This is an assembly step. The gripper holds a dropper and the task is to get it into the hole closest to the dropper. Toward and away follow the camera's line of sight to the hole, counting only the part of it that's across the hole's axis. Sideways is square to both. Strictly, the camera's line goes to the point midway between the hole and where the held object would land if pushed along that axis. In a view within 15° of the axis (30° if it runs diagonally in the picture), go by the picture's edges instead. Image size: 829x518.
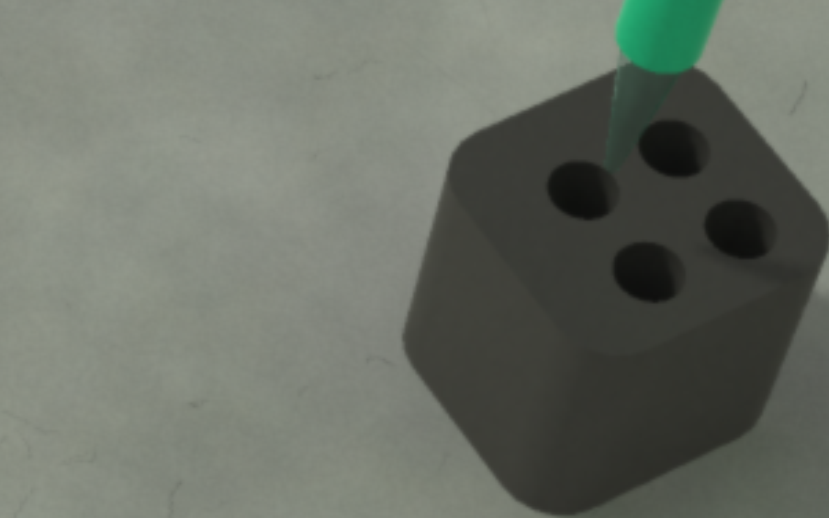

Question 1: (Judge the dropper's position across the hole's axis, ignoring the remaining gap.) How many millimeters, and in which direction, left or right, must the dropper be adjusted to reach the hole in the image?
3 mm, left
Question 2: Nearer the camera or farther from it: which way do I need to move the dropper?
Farther from it.
